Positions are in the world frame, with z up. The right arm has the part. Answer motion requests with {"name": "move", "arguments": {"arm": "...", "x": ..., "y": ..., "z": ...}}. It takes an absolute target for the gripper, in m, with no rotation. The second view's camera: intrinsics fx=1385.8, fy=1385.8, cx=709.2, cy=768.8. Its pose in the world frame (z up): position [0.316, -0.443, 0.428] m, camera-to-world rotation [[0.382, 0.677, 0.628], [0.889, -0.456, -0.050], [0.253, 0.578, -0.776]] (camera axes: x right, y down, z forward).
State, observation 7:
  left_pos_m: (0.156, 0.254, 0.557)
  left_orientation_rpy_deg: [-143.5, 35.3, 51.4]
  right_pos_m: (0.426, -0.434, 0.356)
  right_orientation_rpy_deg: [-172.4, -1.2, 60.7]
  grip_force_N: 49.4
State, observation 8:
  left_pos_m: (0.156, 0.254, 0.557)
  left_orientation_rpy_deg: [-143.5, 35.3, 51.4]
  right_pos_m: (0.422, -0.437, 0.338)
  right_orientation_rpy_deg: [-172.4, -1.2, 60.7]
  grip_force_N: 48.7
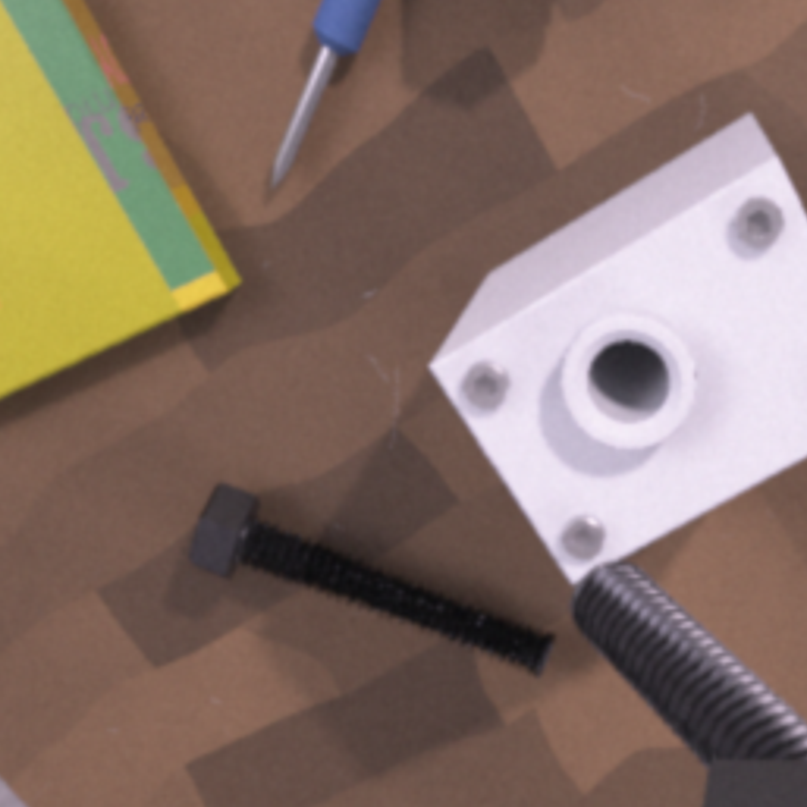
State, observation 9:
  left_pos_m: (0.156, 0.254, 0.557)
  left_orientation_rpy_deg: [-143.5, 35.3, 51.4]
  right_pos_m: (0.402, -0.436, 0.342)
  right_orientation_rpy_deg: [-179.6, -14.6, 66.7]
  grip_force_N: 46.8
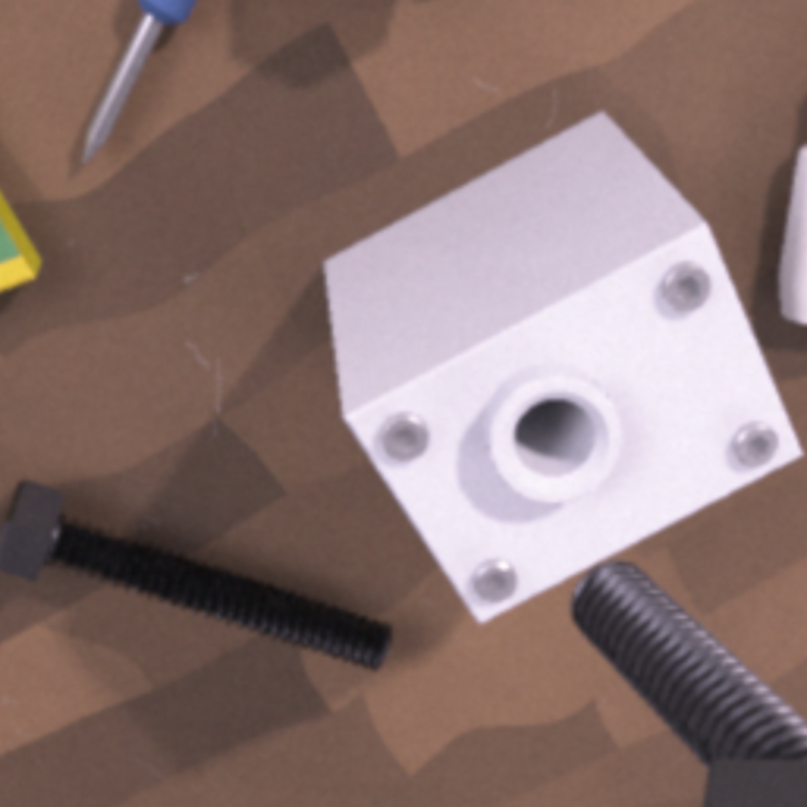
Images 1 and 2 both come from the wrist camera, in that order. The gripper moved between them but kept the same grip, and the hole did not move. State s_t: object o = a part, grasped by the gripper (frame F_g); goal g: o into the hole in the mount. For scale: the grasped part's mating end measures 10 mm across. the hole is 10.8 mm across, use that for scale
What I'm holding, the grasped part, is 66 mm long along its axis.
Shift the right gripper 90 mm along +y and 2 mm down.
{"name": "move", "arguments": {"arm": "right", "x": 0.402, "y": -0.346, "z": 0.340}}

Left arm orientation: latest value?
[-143.5, 35.3, 51.4]
